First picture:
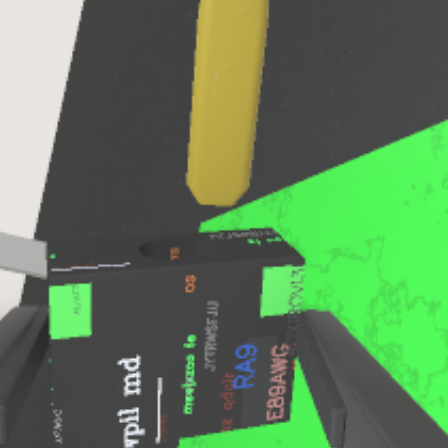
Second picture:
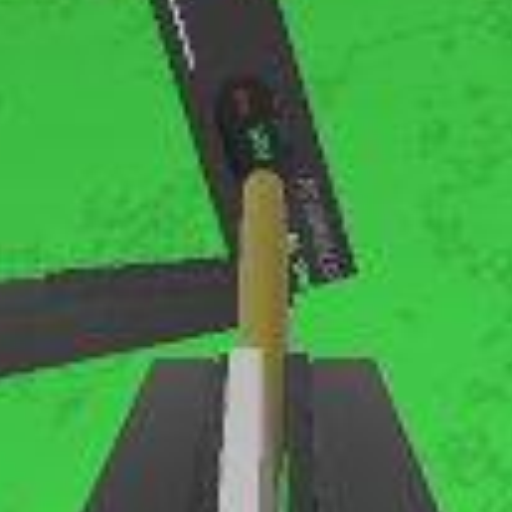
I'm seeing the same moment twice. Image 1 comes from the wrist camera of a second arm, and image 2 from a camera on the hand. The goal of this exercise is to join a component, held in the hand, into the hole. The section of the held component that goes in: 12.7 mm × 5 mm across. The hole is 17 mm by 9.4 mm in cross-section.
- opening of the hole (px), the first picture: [179, 248]
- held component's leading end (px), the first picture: [216, 202]
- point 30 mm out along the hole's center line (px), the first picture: [184, 104]
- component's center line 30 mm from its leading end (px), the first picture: [229, 54]
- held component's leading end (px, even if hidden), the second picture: [266, 205]
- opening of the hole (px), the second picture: [254, 134]
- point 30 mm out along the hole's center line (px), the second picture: [278, 199]
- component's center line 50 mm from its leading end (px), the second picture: [263, 381]
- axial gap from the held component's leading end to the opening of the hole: 10.2 mm
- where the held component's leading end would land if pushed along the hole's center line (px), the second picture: [259, 183]
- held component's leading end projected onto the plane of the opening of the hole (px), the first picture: [214, 248]
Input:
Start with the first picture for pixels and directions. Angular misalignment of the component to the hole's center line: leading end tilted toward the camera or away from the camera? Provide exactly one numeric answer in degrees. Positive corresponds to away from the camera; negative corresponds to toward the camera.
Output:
6
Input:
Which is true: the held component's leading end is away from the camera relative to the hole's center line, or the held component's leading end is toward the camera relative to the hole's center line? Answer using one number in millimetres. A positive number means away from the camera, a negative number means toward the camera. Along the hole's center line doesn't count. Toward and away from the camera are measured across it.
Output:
0.7
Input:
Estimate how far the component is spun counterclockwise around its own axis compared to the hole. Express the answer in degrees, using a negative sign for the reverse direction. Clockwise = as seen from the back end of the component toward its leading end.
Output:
-11
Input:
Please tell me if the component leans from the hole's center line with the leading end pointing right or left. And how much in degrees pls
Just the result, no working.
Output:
left, 2°
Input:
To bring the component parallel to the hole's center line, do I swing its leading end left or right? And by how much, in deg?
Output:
right, 2°
